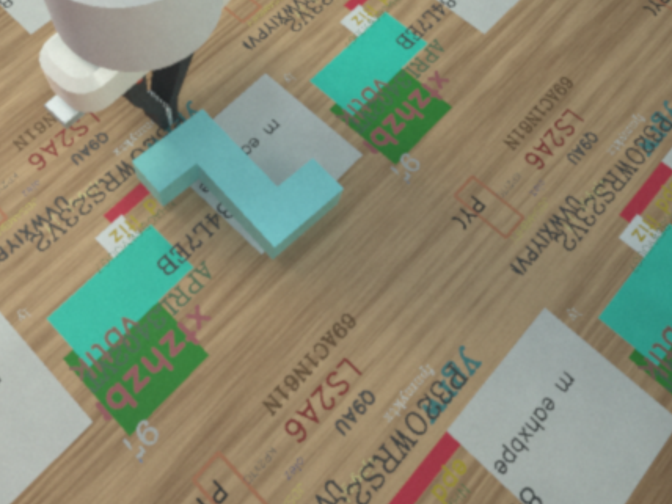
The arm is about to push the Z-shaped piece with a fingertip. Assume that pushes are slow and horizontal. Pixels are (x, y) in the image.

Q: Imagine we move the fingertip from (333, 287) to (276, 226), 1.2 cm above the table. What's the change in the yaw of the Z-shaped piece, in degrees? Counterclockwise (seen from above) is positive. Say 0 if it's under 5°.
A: 0
